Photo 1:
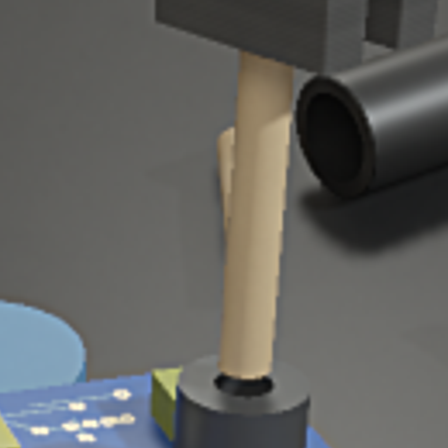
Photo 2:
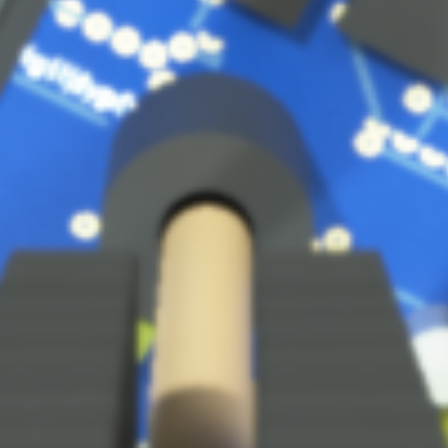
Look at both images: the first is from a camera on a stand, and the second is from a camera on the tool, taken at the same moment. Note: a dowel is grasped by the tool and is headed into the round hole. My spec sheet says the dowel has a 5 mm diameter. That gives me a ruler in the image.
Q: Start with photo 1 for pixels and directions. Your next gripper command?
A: It's lined up and straight, so push it straight in.
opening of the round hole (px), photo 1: x=244, y=383
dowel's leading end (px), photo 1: x=244, y=366
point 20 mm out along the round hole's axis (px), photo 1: x=258, y=185
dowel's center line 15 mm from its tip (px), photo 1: x=255, y=218
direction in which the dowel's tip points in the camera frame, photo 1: [-0.07, 0.94, 0.33]
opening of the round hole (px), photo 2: x=206, y=236
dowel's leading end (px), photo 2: x=207, y=248
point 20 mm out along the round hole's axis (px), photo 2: x=202, y=372
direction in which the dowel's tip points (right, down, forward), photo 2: [0.00, -0.21, 0.98]
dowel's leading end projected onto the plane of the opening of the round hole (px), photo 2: x=207, y=237
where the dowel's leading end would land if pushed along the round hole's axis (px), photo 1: x=243, y=383
